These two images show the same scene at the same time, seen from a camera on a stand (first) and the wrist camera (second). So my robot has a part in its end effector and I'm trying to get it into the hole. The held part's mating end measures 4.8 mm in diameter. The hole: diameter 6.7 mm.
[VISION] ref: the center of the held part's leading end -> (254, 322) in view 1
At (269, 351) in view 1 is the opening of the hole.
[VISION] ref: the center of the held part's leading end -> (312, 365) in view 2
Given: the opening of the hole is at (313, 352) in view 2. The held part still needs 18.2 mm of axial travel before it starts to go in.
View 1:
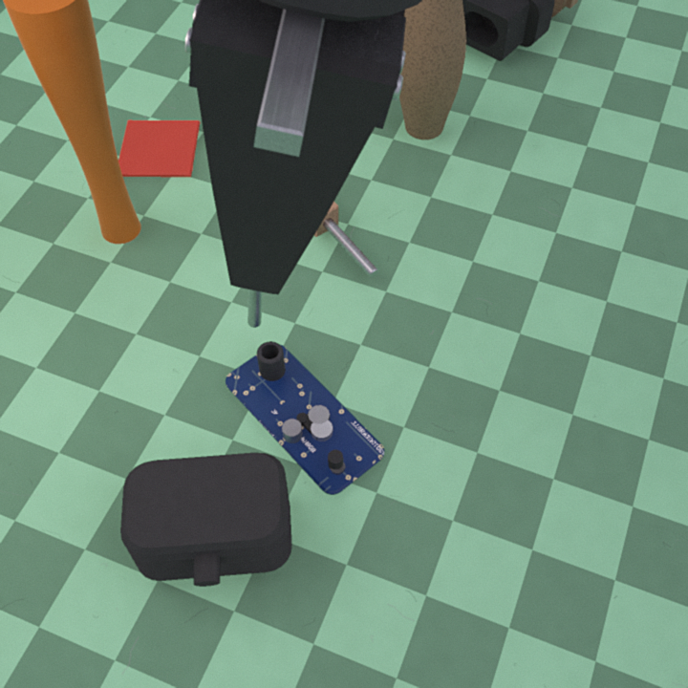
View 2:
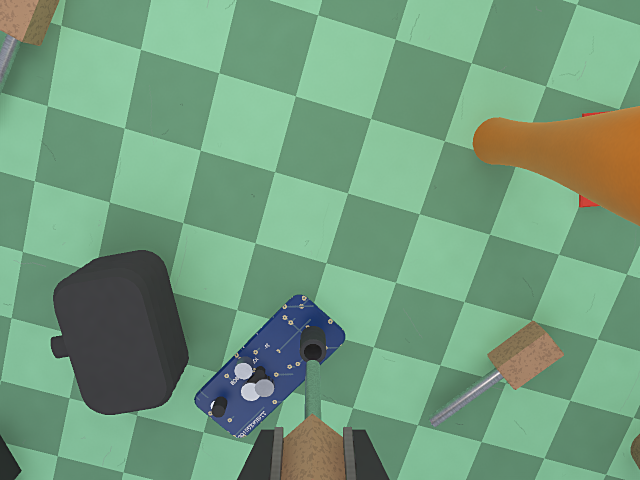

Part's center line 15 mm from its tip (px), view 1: (255, 297)
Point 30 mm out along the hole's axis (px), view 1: (262, 303)
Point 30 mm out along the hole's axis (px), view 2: (312, 395)
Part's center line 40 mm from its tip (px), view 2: (313, 453)
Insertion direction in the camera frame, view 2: [0.00, -0.23, 0.97]
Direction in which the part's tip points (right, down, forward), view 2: [0.00, -0.34, 0.94]
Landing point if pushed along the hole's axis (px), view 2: (312, 342)
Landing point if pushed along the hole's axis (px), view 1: (259, 351)
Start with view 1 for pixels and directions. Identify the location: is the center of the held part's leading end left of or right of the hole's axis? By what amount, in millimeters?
Left, 3.9 mm
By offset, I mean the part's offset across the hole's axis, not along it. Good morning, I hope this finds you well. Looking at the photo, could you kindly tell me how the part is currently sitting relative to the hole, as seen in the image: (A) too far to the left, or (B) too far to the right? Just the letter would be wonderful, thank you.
A
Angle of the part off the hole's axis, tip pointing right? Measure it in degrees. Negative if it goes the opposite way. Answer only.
-6
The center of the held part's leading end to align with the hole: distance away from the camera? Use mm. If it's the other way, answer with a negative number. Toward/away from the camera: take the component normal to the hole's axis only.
-1.0
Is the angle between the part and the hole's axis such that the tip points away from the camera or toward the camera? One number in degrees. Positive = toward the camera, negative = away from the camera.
-2
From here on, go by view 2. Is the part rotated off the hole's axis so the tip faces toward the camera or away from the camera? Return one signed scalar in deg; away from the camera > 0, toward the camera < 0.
-7
